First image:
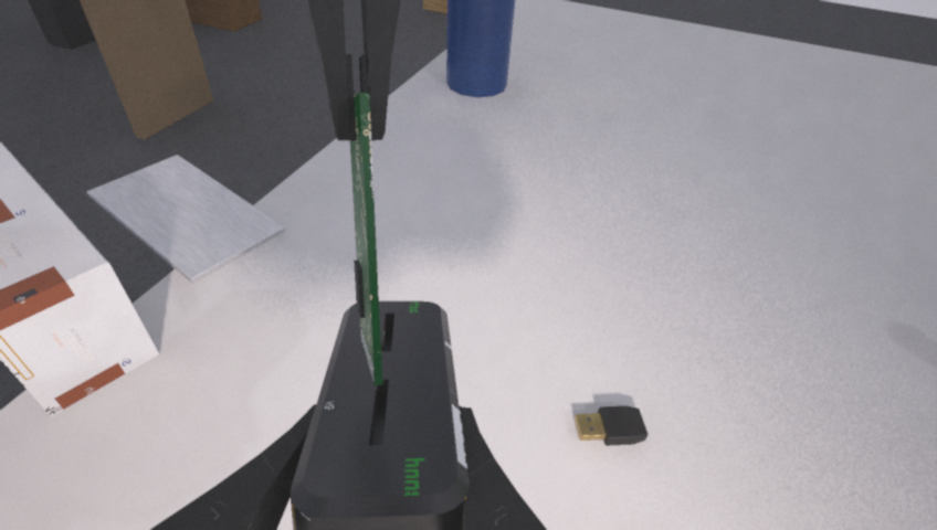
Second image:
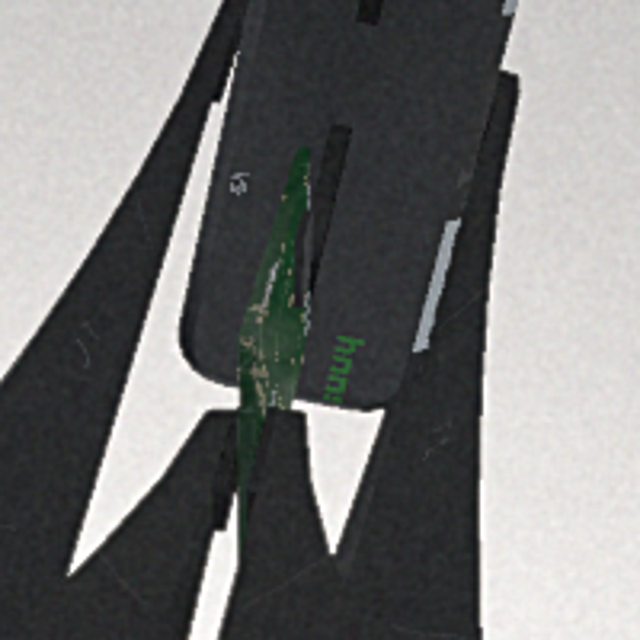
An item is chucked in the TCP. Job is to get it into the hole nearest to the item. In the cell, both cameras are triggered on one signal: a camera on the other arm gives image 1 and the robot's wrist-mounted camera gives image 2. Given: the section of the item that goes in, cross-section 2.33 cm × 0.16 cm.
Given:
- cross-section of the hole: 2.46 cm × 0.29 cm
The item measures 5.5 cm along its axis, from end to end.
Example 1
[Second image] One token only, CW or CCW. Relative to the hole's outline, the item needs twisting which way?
CW
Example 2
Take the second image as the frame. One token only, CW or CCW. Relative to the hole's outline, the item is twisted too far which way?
CCW
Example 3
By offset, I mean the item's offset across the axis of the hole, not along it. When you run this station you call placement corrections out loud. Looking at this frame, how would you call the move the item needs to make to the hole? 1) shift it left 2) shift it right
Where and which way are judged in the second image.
2
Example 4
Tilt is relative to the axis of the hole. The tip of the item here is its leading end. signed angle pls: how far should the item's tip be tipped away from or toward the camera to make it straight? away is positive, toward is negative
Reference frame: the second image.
-3.9°
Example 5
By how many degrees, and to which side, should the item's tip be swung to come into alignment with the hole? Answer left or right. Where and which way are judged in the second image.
1.9 degrees, left
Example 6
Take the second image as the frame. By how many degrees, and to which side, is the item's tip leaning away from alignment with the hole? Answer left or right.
1.9 degrees, right
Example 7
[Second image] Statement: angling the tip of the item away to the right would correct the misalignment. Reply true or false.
false
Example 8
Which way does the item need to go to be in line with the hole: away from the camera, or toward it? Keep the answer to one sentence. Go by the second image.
It needs to go away from the camera.
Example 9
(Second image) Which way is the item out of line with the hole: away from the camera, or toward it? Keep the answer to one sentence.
It is out of line toward the camera.
